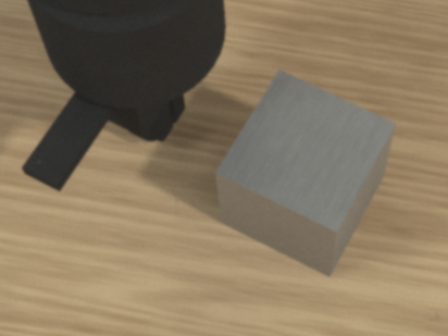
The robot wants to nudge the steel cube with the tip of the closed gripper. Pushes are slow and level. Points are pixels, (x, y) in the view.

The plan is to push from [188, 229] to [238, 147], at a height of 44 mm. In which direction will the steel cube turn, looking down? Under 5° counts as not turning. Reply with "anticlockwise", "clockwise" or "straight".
clockwise
